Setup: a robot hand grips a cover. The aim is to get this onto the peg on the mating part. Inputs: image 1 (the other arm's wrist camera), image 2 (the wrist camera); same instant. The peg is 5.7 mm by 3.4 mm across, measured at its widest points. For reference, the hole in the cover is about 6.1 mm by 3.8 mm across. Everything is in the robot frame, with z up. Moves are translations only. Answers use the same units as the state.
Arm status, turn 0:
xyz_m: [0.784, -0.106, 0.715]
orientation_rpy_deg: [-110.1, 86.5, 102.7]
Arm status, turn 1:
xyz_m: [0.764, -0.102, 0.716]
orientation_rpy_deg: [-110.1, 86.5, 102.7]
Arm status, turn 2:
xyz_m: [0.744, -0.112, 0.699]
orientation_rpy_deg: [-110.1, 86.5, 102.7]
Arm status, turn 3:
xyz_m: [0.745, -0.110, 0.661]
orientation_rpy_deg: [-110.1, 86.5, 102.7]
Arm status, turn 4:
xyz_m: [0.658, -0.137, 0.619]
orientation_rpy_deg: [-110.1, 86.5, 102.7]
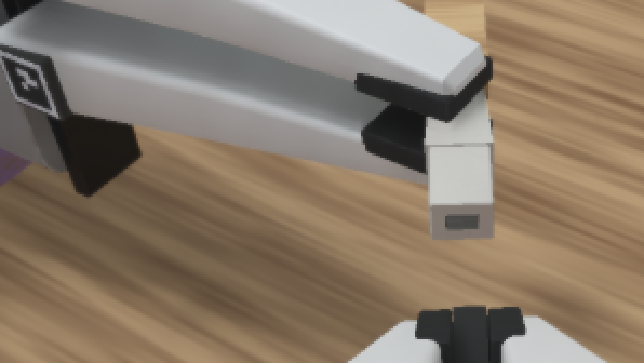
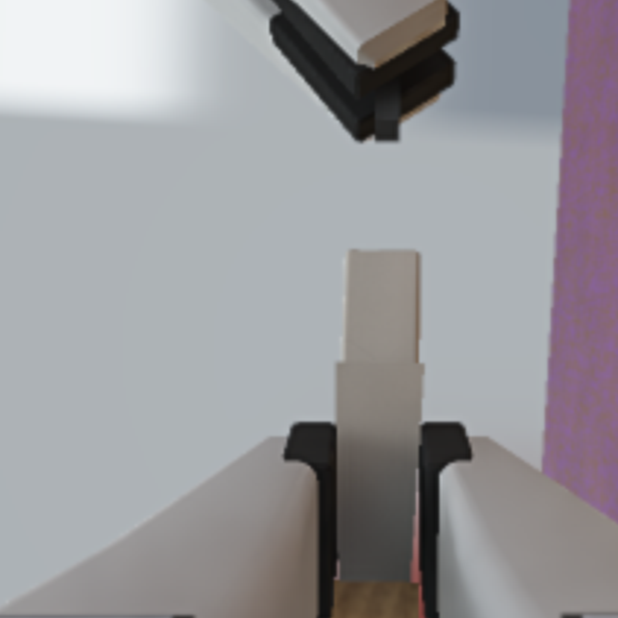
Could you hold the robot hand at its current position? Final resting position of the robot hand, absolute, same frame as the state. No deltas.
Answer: [0.658, -0.137, 0.619]
